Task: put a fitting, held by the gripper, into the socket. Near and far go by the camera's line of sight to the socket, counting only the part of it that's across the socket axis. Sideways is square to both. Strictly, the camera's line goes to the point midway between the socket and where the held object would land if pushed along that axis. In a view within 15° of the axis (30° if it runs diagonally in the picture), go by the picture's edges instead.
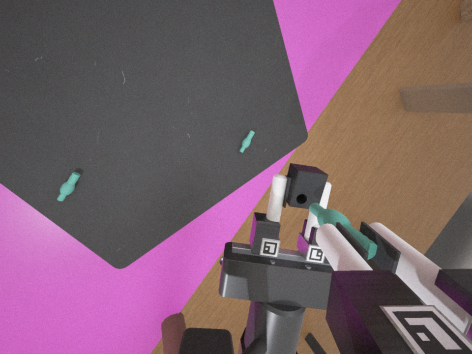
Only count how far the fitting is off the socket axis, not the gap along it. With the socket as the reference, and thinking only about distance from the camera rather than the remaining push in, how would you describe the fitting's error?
Further from the camera than the target
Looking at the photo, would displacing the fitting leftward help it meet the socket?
Yes
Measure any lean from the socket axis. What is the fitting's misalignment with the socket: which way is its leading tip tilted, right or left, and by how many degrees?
Left, 8 degrees
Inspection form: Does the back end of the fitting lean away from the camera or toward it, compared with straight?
The back end leans 7° away from the camera.
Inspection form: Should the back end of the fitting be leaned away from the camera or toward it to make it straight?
The back end should be leaned 7° toward the camera.
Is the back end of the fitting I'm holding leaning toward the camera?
No.
